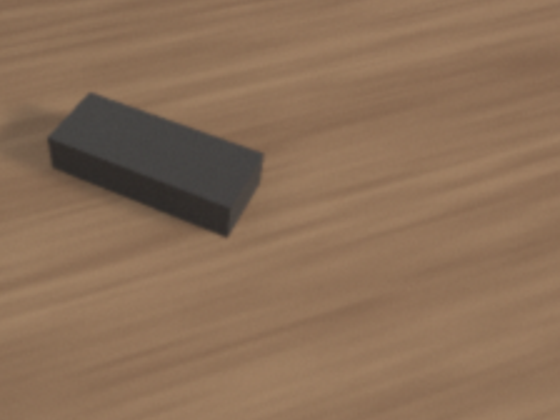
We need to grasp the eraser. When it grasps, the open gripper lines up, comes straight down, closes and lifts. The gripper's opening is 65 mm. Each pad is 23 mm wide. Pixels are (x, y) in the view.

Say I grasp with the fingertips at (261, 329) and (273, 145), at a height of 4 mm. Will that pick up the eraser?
No.
